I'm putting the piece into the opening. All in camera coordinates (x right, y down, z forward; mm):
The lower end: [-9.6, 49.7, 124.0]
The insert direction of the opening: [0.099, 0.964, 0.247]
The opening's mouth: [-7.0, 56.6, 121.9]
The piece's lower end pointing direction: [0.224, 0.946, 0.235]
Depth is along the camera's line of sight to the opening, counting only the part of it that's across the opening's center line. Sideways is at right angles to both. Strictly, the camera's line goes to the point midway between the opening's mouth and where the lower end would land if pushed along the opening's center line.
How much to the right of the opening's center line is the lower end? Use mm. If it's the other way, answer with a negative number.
-1.5
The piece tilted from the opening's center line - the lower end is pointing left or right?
Right
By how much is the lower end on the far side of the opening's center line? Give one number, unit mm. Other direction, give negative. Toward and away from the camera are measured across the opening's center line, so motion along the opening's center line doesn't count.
4.0
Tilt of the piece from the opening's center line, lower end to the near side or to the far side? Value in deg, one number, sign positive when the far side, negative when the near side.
-2
